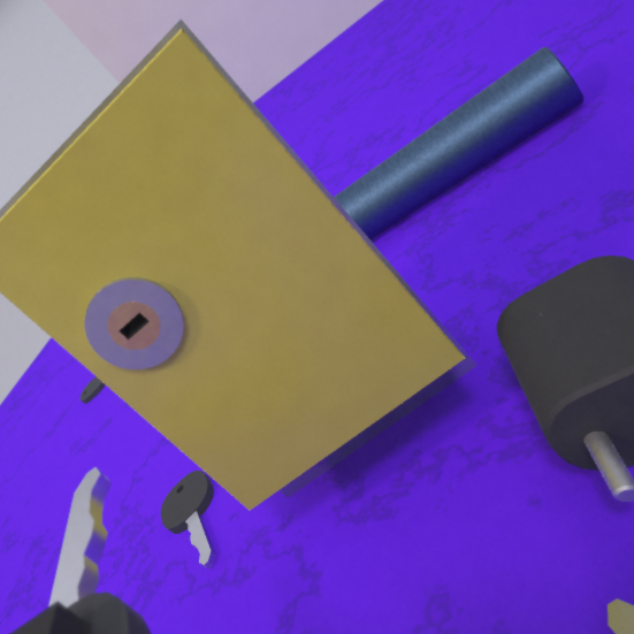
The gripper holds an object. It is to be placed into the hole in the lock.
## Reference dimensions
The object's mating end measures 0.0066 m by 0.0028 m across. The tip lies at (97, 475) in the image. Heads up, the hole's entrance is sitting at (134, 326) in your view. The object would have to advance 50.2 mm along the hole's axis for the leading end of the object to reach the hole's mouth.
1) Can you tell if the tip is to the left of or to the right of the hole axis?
left
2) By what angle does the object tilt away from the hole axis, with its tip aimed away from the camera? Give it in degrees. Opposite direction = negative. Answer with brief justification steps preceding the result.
Tip at (97, 475)
20 mm back along its center line: (79, 570)
If it were straight, that would be at (79, 570)
The difference has a component of 0.0 px nearer to the camera
At about 5.53 px/mm, that's 0.0 / 5.53 = 0.0 mm
Its rear end leans asin(0.0 / 20) = 0° that way
So: 0
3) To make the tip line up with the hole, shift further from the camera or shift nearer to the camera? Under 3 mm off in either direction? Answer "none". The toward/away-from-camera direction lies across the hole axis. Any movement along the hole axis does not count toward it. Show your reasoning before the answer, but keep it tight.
Tip at (97, 475), hole at (134, 326)
Gap along the axis ≈ 50.2 mm
Pushed straight in, it lands at (121, 340)
Its miss has a component of 15.9 px further from the camera
Scale that way ≈ 3.8 px/mm
Offset = 15.9 / 3.8 = 4.2 mm
So: nearer
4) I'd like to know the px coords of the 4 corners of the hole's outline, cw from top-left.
(118, 330), (139, 311), (149, 321), (128, 340)
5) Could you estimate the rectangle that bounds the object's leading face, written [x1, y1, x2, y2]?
[86, 466, 107, 483]
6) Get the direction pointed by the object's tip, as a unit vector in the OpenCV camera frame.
[0.01, -0.41, 0.91]
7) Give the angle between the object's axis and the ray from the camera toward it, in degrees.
39°
